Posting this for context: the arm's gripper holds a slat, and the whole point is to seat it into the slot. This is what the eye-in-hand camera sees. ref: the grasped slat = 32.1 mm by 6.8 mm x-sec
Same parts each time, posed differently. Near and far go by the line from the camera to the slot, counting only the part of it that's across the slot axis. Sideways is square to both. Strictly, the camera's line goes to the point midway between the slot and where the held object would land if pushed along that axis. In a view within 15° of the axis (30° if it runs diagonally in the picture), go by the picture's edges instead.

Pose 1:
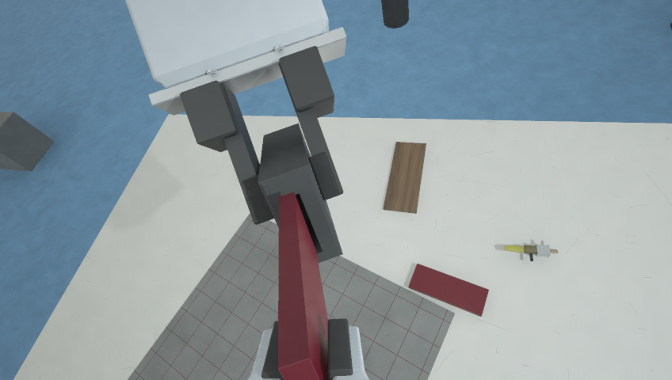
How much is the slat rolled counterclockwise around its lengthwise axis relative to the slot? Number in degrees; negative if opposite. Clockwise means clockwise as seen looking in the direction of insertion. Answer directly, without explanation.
-2
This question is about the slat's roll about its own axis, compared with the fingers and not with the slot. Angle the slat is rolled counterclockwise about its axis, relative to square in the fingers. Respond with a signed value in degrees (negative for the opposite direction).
15
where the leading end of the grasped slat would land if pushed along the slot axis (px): (297, 216)
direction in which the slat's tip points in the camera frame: [-0.15, -0.39, 0.91]

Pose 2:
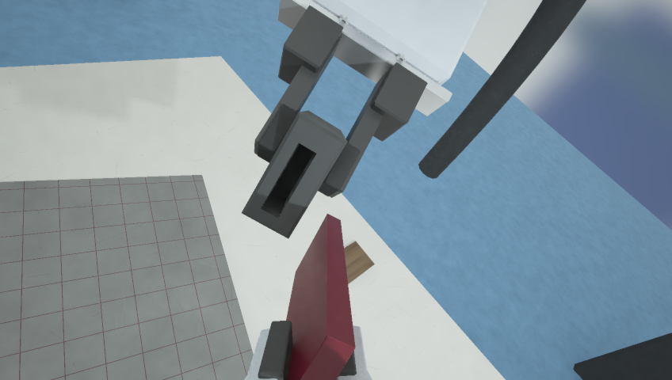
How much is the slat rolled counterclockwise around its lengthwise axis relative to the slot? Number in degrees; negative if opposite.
3
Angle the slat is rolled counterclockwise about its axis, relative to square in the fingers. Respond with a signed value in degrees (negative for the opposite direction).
-29
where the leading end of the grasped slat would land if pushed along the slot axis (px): (317, 246)
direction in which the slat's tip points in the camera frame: [-0.02, -0.23, 0.97]

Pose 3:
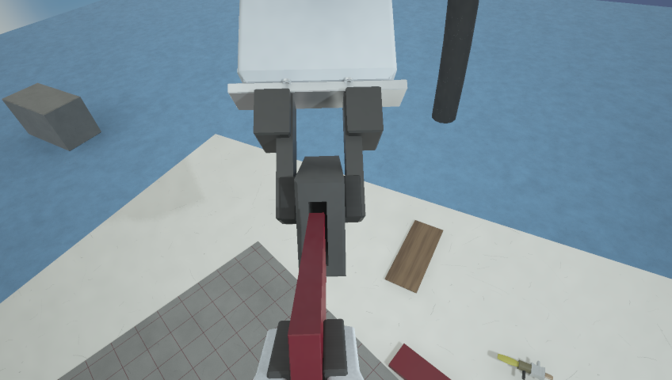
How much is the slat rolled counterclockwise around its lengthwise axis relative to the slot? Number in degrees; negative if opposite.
0
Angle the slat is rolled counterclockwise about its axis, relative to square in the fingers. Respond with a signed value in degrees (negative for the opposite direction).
0
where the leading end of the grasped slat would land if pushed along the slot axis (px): (318, 234)
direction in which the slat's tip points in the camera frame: [-0.02, -0.23, 0.97]

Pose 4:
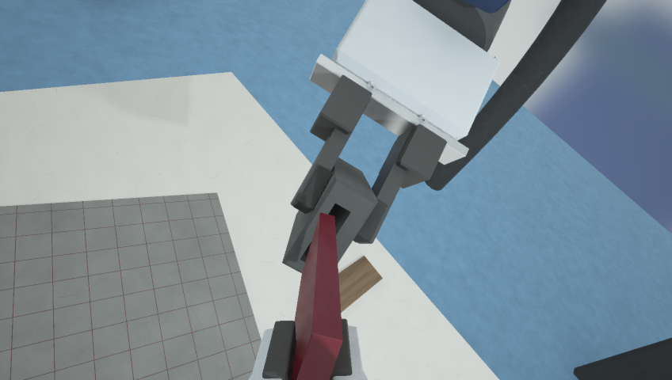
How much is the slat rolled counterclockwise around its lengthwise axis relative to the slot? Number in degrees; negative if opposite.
15
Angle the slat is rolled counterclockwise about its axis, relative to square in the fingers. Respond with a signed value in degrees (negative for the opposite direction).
-18
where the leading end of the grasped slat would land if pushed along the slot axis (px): (318, 236)
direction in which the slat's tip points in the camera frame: [-0.02, -0.23, 0.97]

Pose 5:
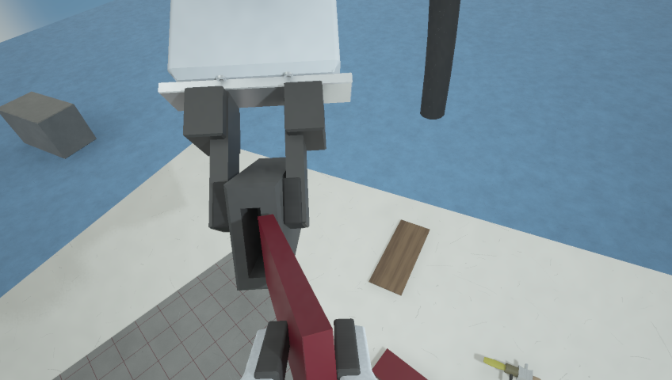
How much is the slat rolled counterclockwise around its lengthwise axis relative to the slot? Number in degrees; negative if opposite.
1
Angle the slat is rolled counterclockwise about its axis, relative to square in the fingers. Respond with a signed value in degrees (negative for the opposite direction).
3
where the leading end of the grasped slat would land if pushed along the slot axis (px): (271, 245)
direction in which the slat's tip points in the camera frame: [-0.31, -0.22, 0.92]

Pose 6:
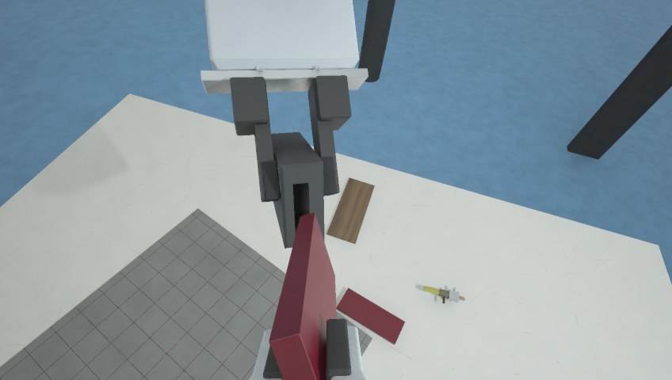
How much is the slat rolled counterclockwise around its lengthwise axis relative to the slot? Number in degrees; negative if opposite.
15
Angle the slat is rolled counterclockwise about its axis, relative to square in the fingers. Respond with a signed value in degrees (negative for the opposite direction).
15
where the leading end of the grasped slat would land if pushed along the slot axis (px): (301, 207)
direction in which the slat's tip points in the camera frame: [-0.02, -0.23, 0.97]

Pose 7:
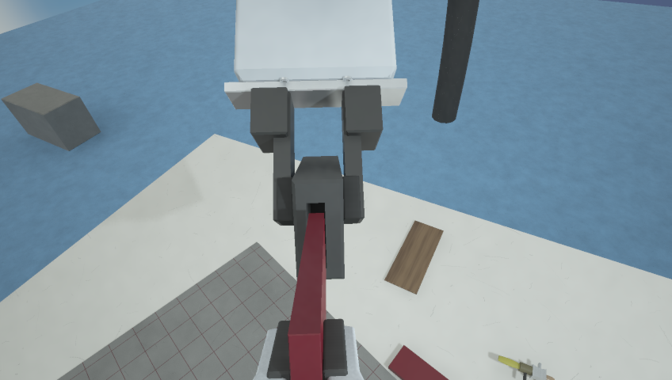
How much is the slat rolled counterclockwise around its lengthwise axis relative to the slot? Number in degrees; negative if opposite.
0
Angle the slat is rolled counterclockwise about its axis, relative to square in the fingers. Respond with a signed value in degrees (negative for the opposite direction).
0
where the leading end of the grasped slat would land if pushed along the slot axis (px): (318, 237)
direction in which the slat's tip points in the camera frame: [-0.02, -0.23, 0.97]

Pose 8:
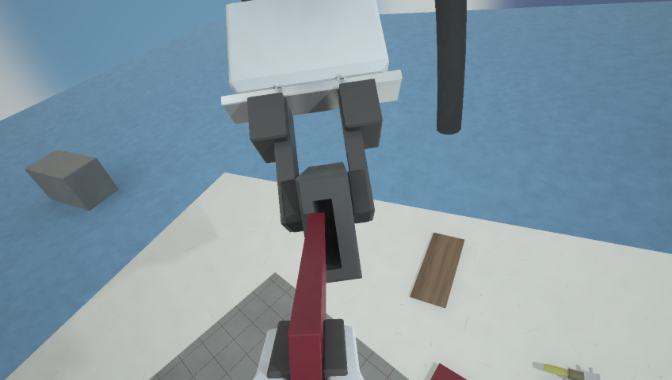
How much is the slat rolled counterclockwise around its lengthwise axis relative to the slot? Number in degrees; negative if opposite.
-7
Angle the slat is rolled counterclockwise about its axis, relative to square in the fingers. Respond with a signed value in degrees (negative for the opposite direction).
0
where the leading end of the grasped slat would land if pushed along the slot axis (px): (318, 243)
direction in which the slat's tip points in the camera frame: [-0.02, -0.23, 0.97]
